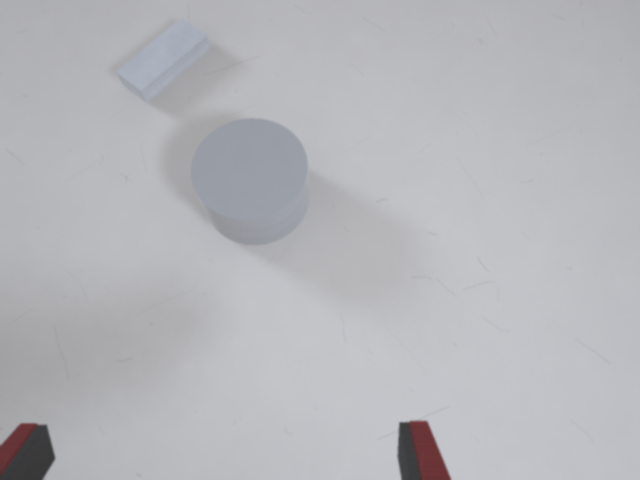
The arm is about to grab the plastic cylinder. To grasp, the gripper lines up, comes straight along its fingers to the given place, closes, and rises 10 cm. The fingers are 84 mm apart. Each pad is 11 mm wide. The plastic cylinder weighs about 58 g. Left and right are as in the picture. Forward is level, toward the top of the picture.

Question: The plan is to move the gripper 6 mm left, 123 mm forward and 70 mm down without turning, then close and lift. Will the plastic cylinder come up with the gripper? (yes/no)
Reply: yes

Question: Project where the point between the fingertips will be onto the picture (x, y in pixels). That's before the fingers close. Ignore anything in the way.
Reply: (258, 159)

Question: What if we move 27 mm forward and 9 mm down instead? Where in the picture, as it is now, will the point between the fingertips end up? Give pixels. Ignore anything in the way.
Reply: (237, 337)

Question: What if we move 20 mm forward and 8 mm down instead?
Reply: (235, 362)
